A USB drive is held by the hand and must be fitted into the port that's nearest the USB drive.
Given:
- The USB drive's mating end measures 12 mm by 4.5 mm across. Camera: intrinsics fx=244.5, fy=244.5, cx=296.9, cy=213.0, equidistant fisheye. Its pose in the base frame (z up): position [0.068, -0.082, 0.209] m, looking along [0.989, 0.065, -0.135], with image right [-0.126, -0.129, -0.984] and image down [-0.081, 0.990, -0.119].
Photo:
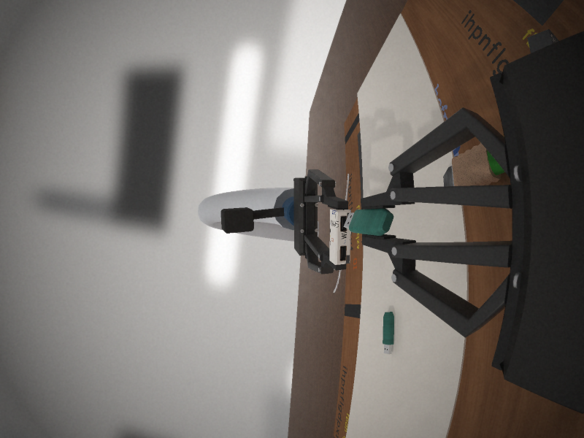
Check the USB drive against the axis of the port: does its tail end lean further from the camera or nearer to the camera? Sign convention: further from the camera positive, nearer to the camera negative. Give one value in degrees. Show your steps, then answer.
Leading end at [348, 220]
50 mm back along its center line: [386, 222]
If it were straight, that would be at [381, 230]
The difference has a component of 2.0 px further from the camera
At about 1.36 px/mm, that's 2.0 / 1.36 = 1.5 mm
Its tail end leans asin(1.5 / 50) = 2° that way, so its leading end points nearer to the camera
Answer: 2
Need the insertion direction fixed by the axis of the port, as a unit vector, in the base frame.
[1.00, 0.00, 0.08]
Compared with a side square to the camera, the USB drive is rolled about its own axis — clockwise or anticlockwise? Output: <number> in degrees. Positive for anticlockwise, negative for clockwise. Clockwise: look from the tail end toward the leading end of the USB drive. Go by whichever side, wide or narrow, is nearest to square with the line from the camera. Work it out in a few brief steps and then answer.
Across its leading end, its midline runs from [345, 227] to [351, 214]
Square to the camera, that would run from [348, 228] to [348, 213]
So it's rolled about 23° clockwise
Answer: -23
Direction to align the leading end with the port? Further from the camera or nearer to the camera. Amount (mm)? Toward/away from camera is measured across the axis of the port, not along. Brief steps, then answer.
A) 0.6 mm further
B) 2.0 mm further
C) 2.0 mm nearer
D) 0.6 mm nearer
Leading end at [348, 220], port at [343, 223]
Gap along the axis ≈ 11.9 mm
Pushed straight in, it lands at [342, 219]
Its miss has a component of 2.2 px nearer to the camera
Scale that way ≈ 1.09 px/mm
Offset = 2.2 / 1.09 = 2.0 mm
Answer: B
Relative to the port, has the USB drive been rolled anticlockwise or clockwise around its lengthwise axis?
Clockwise
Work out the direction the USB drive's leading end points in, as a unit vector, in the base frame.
[0.99, 0.11, 0.13]
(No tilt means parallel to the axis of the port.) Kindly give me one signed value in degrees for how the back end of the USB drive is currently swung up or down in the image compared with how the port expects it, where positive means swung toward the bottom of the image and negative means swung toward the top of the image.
-7°
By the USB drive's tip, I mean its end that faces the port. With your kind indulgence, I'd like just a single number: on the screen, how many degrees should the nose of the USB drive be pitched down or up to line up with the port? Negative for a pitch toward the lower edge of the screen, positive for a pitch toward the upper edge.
+7°
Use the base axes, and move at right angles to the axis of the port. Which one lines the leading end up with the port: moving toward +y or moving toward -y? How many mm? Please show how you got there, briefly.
Move toward the bottom of the picture ≈ 3.4 mm, along [-0.01, 0.98, 0.18]
Move further from the camera ≈ 2.1 mm, along [0.08, 0.18, -0.98]
y: 3.4 × 0.98 + 2.1 × 0.18 = 3.7 mm
Answer: +y, 3.7 mm
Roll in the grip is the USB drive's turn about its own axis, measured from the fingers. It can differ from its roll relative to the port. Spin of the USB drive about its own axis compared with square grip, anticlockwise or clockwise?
Clockwise
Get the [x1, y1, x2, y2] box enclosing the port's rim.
[340, 216, 346, 231]
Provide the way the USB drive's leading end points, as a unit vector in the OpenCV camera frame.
[-0.27, 0.01, 0.96]
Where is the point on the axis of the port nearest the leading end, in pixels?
[349, 225]
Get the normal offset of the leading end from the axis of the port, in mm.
4.0 mm
